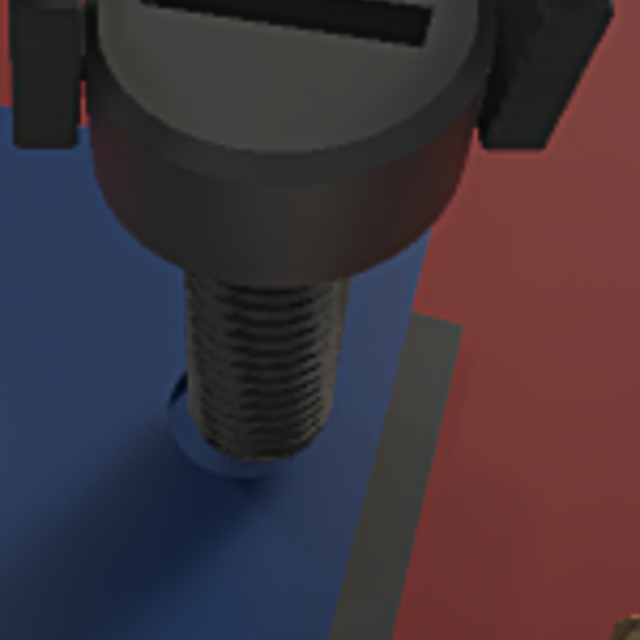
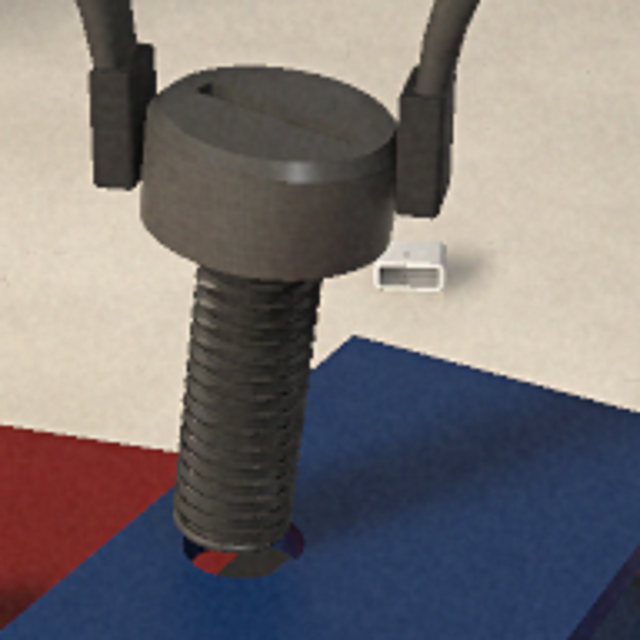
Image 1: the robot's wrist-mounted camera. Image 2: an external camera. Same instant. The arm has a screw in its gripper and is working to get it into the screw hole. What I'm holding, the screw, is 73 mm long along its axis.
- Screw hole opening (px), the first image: (239, 414)
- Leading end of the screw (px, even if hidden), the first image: (259, 404)
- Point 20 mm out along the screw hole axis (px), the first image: (259, 339)
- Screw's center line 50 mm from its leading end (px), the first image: (273, 169)
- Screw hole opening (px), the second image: (243, 543)
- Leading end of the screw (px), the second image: (230, 520)
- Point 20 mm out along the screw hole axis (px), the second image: (242, 439)
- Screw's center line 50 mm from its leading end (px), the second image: (262, 250)
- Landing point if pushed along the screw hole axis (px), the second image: (231, 539)
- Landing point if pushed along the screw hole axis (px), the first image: (255, 417)
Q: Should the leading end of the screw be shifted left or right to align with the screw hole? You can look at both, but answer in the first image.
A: Left
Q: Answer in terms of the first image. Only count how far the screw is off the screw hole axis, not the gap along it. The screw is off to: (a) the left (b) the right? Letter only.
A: b
